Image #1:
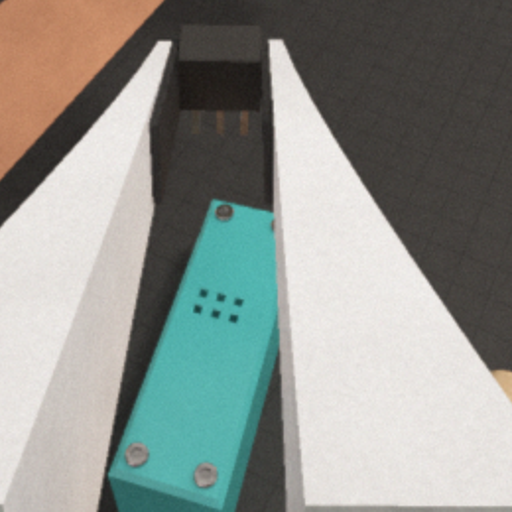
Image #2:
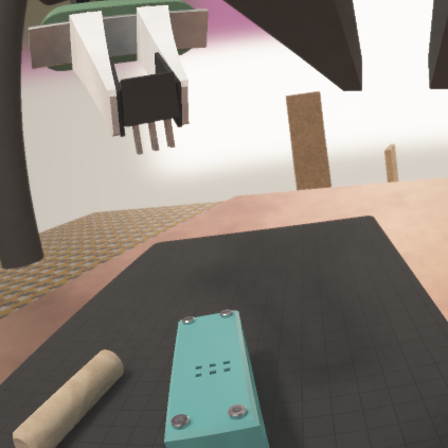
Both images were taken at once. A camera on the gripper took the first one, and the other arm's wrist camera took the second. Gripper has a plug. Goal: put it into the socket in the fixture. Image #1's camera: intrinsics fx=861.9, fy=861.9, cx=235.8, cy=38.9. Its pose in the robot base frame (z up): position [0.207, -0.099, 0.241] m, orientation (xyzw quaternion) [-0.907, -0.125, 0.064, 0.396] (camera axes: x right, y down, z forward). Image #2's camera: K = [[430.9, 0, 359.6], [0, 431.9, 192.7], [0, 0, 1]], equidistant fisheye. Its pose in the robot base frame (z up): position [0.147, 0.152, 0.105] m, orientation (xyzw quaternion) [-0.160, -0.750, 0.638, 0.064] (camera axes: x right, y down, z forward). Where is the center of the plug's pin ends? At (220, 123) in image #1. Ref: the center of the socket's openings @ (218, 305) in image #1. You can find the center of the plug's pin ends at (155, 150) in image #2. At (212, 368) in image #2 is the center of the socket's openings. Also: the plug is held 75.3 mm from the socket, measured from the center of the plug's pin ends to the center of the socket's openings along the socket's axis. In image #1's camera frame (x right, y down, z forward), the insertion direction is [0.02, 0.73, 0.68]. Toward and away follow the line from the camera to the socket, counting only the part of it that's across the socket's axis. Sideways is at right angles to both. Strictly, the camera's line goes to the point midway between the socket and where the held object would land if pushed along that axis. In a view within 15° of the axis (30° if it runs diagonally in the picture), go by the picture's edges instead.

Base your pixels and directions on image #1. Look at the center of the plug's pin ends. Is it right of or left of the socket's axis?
right

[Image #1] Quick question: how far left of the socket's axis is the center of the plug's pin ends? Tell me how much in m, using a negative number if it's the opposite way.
-0.0028

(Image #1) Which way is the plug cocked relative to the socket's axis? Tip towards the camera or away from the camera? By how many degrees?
4° towards

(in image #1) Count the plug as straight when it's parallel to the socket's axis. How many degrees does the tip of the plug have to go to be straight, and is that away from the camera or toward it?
4°, away from the camera

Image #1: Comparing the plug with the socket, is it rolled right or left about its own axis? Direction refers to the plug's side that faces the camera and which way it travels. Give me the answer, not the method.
right
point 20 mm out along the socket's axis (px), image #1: (215, 264)
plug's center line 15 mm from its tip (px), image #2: (148, 101)
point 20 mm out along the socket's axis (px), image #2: (198, 317)
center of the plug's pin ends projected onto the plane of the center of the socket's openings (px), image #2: (204, 369)
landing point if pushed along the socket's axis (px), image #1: (228, 307)
